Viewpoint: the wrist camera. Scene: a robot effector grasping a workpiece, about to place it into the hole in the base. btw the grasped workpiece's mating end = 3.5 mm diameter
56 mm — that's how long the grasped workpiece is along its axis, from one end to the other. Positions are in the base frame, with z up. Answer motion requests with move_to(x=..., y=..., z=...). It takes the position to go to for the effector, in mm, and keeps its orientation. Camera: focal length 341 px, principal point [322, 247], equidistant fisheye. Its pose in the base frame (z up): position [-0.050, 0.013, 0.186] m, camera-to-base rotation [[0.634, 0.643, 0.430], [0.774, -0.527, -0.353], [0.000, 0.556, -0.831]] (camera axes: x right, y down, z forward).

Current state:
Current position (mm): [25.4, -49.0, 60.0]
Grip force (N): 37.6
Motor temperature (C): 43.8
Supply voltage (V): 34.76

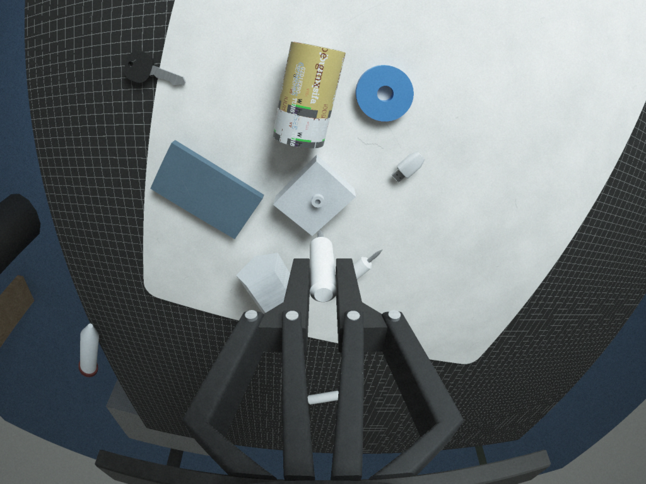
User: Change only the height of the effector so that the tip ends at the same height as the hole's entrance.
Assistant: move_to(x=25.4, y=-49.0, z=16.1)

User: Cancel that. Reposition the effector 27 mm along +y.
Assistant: move_to(x=25.4, y=-22.0, z=60.0)
